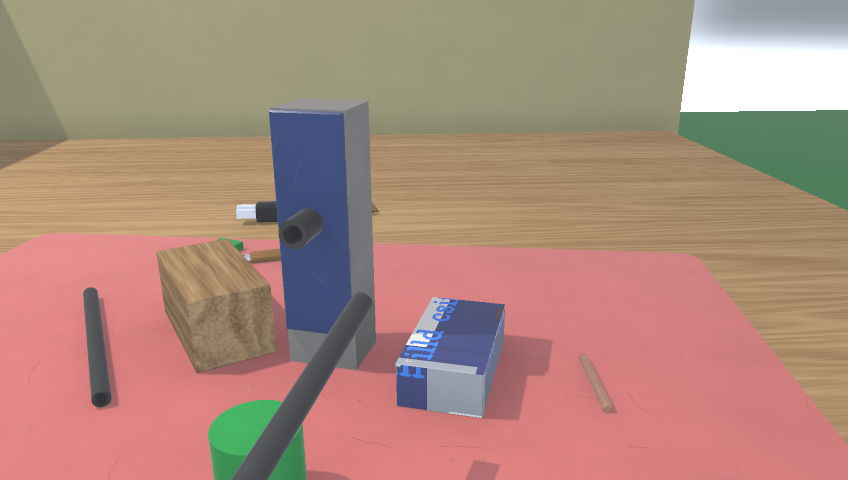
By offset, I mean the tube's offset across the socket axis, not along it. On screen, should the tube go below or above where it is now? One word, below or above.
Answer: above
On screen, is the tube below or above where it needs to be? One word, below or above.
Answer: below
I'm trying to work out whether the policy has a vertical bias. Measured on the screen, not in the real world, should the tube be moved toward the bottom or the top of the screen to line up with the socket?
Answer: Top
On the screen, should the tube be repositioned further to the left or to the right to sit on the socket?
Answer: It should be repositioned further to the left.
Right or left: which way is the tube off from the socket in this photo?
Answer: It's off to the right.
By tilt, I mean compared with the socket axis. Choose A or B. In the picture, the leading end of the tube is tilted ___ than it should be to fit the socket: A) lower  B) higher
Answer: B
